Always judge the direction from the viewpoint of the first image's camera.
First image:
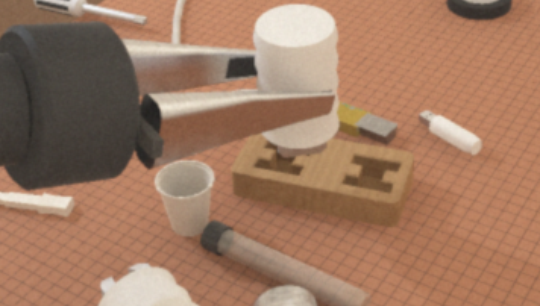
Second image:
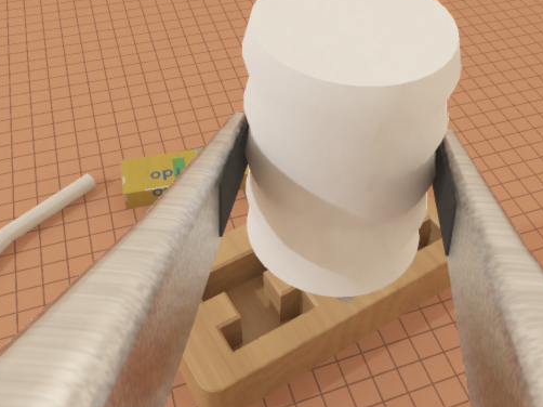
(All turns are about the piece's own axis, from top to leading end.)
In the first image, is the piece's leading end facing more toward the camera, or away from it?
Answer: away
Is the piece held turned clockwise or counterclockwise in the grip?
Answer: clockwise
